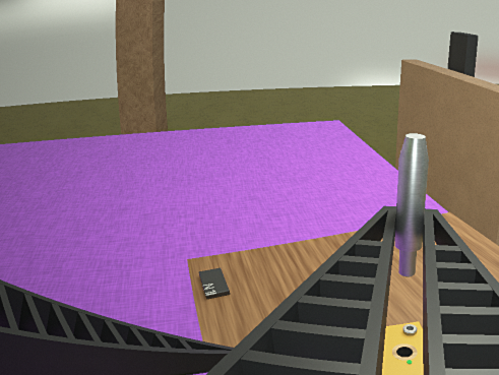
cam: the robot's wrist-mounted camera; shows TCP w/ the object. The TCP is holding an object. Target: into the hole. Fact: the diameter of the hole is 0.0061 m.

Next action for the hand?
It's lined up and straight, so slide it straight in.
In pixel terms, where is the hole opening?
[404, 352]
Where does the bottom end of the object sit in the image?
[406, 274]
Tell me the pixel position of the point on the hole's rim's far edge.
[404, 346]
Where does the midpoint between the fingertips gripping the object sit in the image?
[410, 217]
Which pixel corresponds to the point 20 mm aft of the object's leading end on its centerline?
[409, 219]
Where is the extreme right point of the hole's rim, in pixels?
[412, 352]
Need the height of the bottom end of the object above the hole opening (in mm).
34.9
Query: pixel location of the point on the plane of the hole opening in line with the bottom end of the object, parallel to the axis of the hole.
[404, 351]
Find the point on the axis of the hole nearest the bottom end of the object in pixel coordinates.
[407, 274]
